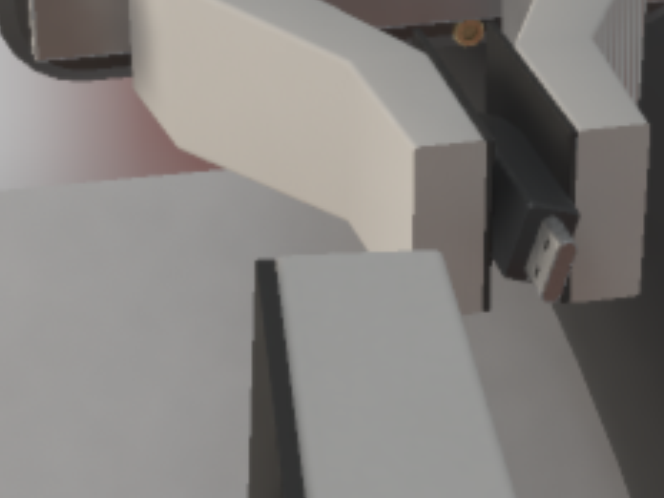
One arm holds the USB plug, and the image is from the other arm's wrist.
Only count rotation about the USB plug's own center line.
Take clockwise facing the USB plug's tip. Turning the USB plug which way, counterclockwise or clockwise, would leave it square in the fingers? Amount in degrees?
Counterclockwise, 17°
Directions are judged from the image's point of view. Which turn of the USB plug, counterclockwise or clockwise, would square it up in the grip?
Counterclockwise
